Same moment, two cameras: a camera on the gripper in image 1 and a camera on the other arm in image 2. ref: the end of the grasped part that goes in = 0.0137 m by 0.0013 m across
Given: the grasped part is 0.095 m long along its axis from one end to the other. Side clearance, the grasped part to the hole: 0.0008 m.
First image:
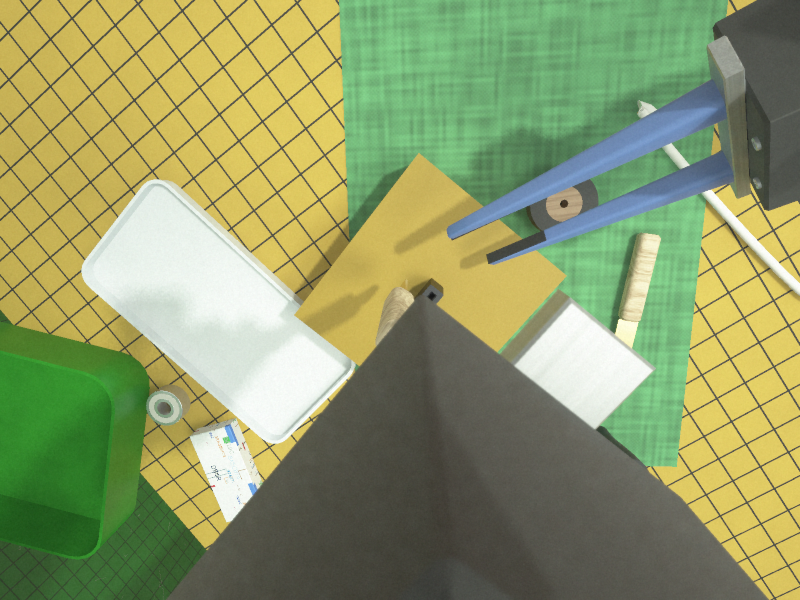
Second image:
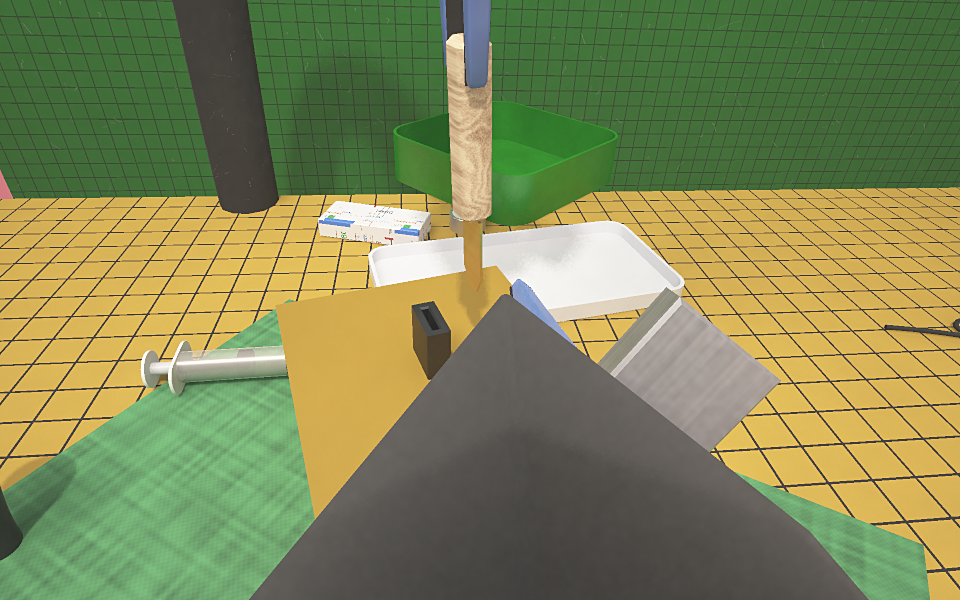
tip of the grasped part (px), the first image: (400,287)

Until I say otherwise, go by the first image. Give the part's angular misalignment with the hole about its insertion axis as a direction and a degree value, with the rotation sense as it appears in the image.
anticlockwise 6 deg
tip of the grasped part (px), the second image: (473,288)
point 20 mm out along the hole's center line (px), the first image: (424,312)

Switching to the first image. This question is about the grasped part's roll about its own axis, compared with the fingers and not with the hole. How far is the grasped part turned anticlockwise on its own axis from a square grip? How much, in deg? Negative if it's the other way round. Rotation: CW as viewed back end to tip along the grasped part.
6
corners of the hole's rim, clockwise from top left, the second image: (421,308), (428,307), (439,327), (433,329)
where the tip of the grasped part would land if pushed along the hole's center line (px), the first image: (401,283)
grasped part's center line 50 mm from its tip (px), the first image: (397,309)
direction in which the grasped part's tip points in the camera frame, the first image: [0.02, -0.23, 0.97]

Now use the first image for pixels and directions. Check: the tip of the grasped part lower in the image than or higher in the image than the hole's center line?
higher

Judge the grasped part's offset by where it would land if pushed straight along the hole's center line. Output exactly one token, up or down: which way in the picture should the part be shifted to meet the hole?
down

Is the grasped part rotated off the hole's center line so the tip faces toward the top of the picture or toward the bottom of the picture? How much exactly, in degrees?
up, 1°
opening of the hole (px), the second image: (430,317)
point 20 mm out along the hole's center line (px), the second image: (429,276)
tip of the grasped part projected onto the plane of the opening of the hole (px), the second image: (472,310)
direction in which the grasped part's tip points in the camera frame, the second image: [0.01, 0.80, 0.60]

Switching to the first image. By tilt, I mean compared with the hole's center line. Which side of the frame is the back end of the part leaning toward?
Right

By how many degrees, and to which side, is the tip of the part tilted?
3° to the left
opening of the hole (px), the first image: (425,304)

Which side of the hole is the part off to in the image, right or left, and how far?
Left, 14 mm
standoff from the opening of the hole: 11 mm

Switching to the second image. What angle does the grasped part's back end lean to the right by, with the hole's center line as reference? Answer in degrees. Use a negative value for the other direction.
-3

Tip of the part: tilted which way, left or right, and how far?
3° to the right
